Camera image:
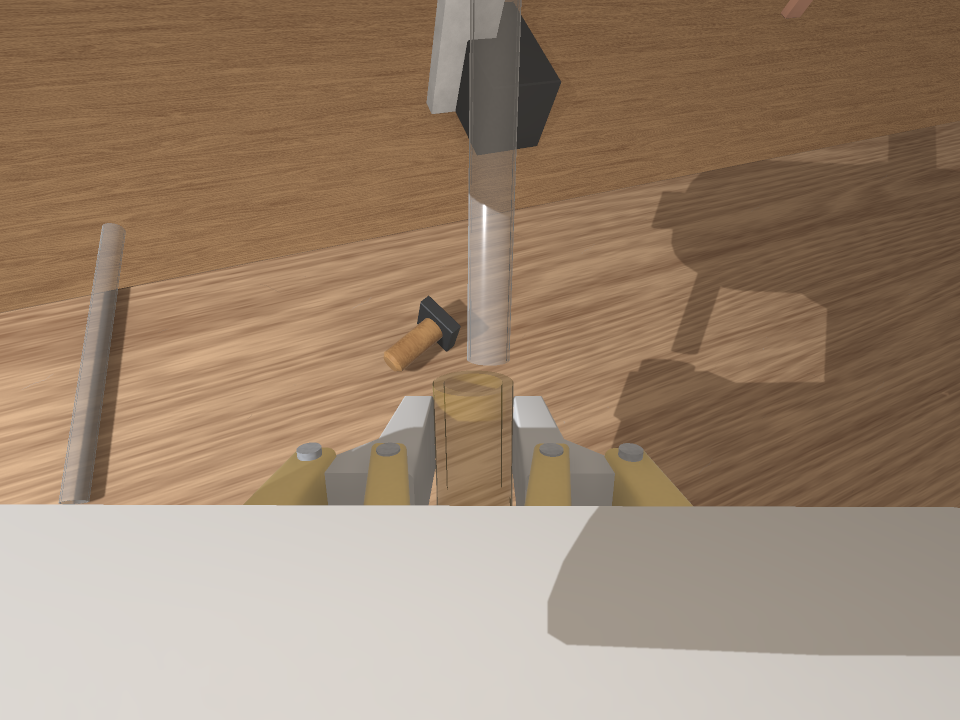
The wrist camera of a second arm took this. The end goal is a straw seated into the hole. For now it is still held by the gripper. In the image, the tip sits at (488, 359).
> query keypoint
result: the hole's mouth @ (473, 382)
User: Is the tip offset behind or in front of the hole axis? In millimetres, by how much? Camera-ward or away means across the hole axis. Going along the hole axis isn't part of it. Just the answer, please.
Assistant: 2.3 mm in front

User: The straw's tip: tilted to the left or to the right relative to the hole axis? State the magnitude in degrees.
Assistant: 1 degree left

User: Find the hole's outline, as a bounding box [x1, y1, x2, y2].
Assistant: [443, 373, 502, 392]

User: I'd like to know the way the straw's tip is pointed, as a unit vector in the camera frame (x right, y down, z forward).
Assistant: [-0.02, 0.96, 0.27]

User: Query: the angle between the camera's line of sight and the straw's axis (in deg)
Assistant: 74

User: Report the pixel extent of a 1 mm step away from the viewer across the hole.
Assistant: 1.2

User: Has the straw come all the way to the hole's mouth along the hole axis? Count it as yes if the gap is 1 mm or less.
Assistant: No

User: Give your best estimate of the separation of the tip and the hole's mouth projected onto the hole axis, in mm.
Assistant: 6.9

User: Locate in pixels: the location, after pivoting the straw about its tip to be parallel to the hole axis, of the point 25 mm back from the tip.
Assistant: (487, 259)

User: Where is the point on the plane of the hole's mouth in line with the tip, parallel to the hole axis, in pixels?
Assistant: (488, 385)

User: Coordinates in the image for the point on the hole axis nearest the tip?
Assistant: (472, 357)

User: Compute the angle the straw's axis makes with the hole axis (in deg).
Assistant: 1
